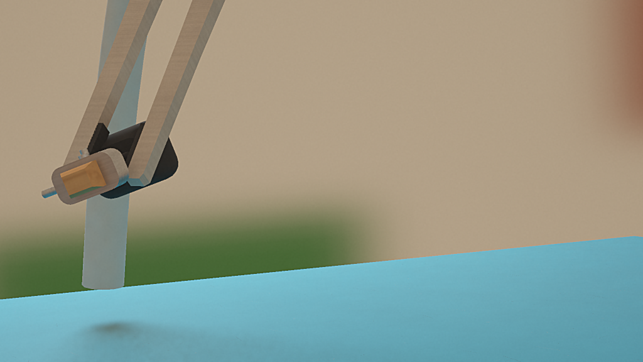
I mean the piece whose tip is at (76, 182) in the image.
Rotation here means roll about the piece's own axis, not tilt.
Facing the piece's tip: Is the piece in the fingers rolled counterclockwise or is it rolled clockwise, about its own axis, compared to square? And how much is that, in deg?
counterclockwise, 19.9°

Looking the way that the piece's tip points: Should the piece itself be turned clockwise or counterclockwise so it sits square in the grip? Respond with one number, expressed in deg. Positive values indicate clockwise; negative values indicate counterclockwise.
-19.9

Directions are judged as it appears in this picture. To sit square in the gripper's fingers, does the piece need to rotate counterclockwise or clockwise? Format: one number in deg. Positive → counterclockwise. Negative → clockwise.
-19.9

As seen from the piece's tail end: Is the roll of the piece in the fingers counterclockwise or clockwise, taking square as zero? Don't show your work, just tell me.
clockwise
